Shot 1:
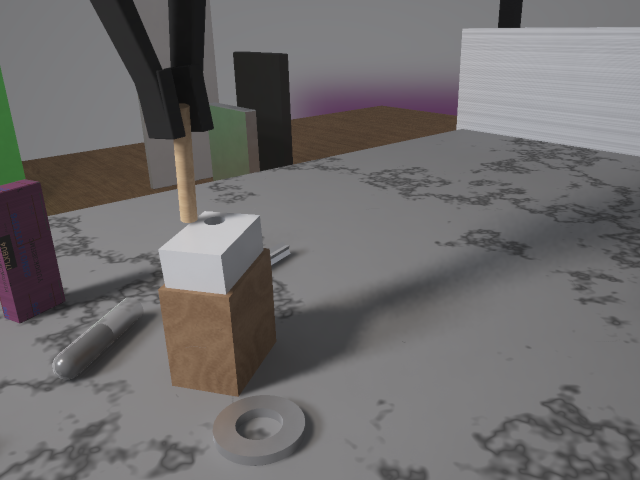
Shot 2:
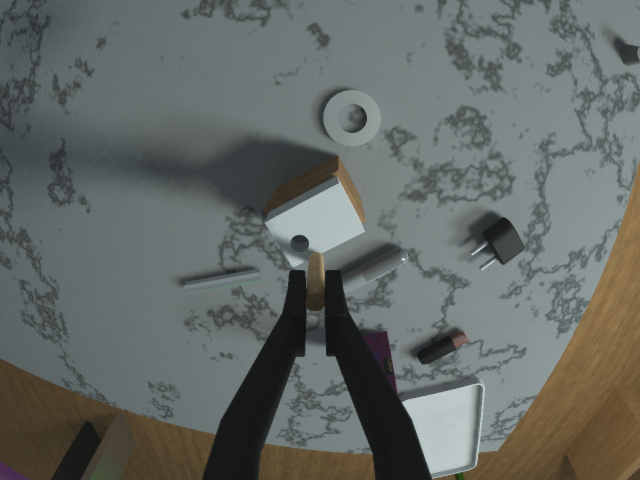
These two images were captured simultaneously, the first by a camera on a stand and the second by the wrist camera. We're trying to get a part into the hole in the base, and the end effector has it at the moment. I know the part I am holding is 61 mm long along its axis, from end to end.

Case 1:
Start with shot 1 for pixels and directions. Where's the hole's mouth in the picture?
(214, 220)
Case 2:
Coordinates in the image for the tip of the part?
(189, 219)
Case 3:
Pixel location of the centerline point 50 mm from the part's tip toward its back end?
(181, 128)
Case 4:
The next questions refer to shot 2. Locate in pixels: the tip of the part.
(316, 259)
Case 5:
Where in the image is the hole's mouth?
(299, 243)
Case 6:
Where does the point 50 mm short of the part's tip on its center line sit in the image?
(315, 292)
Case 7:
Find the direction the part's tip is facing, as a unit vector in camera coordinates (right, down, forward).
[0.00, -0.26, 0.97]
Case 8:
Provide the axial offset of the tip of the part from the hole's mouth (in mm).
1.7 mm
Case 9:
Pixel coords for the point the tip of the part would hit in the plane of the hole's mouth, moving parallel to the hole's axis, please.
(316, 257)
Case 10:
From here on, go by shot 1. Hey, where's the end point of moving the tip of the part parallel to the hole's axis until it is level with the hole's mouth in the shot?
(189, 222)
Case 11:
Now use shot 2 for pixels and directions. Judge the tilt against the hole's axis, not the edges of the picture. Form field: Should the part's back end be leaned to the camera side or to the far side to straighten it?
The back end should be leaned 7° to the far side.
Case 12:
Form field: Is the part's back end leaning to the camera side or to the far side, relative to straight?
The back end leans 7° to the camera side.
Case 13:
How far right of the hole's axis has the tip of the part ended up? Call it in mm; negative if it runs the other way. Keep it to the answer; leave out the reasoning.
10.2
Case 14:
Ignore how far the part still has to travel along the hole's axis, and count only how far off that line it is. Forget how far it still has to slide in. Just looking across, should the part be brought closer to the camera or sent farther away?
closer
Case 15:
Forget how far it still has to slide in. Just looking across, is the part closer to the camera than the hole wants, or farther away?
farther away
